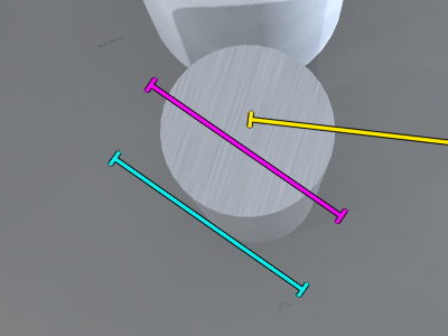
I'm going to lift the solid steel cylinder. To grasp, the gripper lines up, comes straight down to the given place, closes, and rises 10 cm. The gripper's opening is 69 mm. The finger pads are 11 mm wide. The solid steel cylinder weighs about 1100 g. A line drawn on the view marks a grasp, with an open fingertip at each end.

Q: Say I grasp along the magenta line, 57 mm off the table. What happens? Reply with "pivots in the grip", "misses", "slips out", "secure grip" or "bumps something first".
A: secure grip
